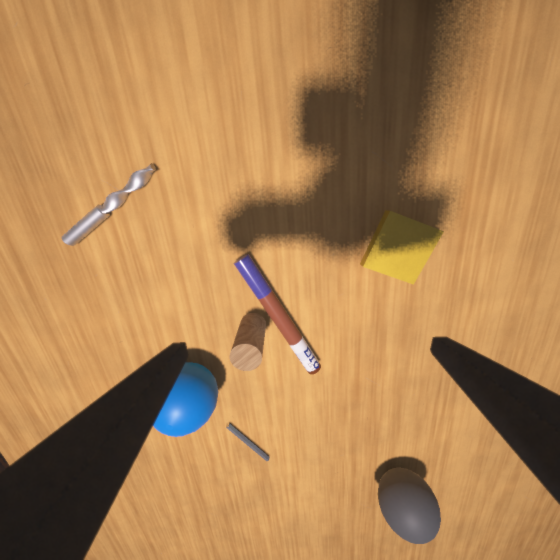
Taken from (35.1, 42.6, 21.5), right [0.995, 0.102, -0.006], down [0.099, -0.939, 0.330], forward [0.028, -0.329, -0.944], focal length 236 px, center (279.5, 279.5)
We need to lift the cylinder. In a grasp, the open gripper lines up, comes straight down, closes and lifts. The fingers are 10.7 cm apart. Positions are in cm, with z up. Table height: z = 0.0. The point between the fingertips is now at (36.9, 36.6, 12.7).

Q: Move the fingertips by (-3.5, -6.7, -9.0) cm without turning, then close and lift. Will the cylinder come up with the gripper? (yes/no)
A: yes

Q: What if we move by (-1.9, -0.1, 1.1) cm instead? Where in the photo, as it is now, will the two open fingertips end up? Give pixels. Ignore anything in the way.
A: (129, 363) and (399, 358)

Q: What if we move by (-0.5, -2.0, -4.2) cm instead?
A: (205, 334) and (373, 331)

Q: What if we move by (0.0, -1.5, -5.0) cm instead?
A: (215, 323) and (378, 319)

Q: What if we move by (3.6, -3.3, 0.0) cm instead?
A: (262, 411) and (482, 407)

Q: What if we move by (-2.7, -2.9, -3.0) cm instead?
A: (162, 355) and (341, 351)

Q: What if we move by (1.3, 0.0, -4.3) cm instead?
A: (234, 308) and (409, 304)

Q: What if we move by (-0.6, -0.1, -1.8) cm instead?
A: (188, 328) and (397, 323)

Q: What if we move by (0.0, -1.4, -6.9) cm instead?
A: (223, 308) and (368, 304)
